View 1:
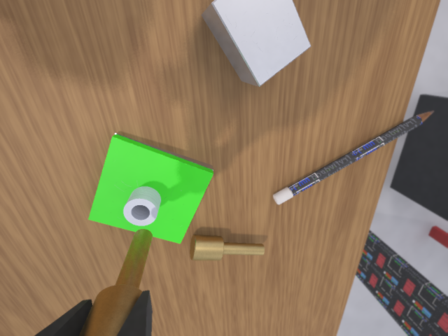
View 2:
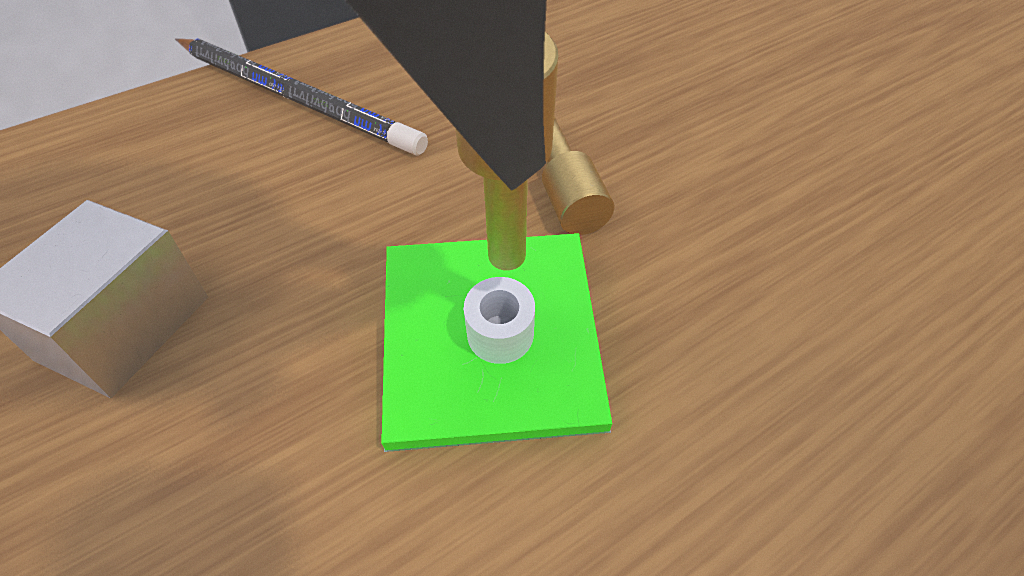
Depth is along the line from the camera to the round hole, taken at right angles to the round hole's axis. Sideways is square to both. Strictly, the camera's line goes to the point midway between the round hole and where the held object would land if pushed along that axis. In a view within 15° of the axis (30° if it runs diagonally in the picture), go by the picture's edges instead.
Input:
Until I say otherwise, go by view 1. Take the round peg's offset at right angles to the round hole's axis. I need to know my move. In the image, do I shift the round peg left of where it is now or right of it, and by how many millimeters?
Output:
Left of it, 5.9 mm
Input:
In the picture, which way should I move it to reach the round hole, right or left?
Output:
left
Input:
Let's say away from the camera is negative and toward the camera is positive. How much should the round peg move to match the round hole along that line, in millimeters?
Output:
+2.8 mm
